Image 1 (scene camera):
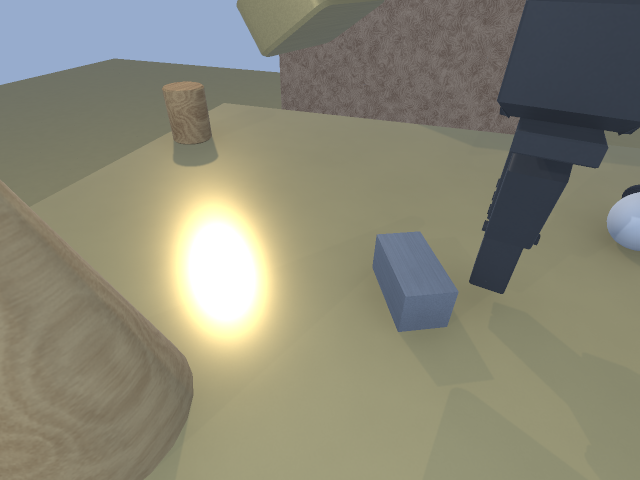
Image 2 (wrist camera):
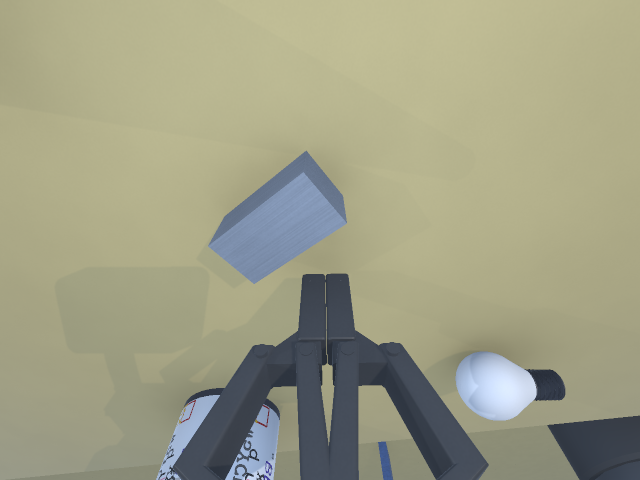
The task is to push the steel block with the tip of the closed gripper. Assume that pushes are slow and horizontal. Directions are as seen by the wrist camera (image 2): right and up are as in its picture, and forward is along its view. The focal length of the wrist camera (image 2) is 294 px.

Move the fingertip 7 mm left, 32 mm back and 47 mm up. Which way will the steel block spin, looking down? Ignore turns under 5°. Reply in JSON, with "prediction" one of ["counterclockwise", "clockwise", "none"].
{"prediction": "counterclockwise"}

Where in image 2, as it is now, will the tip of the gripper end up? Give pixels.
(306, 168)

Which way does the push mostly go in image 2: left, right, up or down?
up

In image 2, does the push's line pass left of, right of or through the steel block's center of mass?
Right of it
